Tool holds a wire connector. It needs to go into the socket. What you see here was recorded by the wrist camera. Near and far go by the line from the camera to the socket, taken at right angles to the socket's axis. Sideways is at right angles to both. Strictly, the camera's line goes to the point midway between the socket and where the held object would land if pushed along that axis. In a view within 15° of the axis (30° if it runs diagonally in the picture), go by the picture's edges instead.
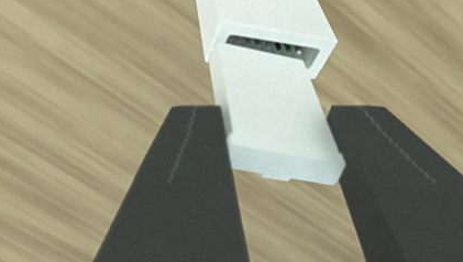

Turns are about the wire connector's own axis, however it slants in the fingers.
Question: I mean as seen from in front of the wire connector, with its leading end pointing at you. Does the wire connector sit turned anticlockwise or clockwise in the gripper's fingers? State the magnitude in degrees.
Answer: 15 degrees anticlockwise
